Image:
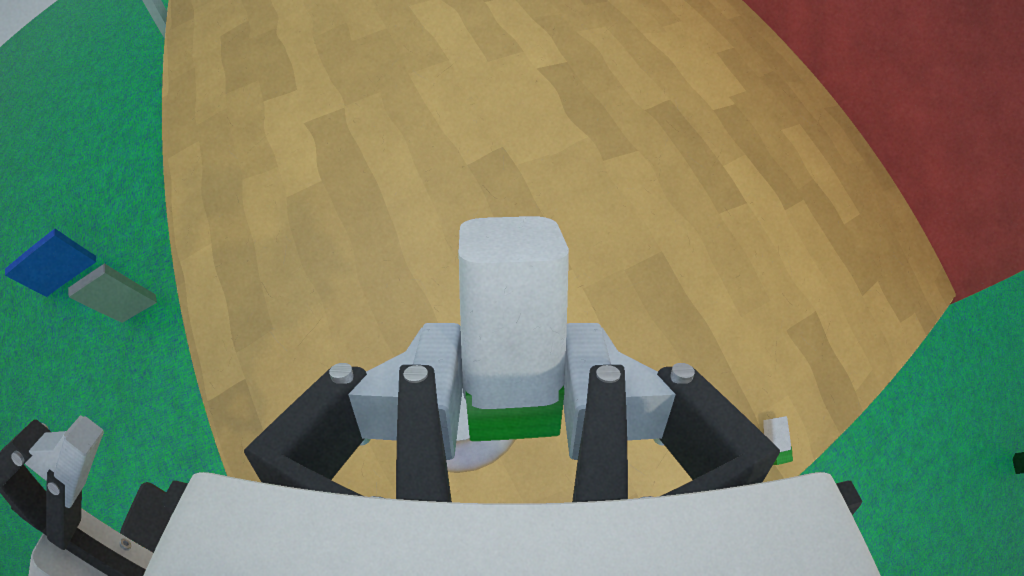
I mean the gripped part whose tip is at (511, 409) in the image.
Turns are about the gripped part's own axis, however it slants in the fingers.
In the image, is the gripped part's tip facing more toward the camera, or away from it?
away
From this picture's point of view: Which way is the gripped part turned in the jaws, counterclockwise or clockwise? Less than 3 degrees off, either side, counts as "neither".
counterclockwise
